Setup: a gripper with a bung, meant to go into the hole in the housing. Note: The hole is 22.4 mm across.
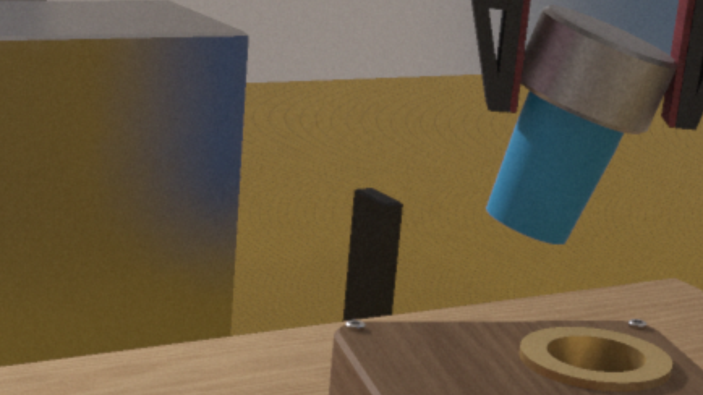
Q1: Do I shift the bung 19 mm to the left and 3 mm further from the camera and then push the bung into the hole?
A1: Not yet. That move goes the wrong way. Tilt the bung's top 16° to the left and 2° nearer to the camera, pivoting on its tip. Move the bung 19 mm to the right and 3 mm further from the camera. Then push it straight in.
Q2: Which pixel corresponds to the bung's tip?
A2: (526, 224)
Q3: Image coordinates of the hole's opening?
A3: (596, 353)
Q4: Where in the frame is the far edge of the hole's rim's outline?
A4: (597, 337)
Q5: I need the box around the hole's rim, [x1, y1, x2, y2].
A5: [546, 335, 646, 372]
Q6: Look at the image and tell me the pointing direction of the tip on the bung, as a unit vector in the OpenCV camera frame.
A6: [-0.38, 0.86, 0.34]
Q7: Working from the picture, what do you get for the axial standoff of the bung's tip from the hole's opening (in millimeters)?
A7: 28
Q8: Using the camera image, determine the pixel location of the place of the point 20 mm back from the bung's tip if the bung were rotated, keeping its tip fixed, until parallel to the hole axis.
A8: (537, 134)
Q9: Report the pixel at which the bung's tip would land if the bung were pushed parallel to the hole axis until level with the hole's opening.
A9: (510, 346)
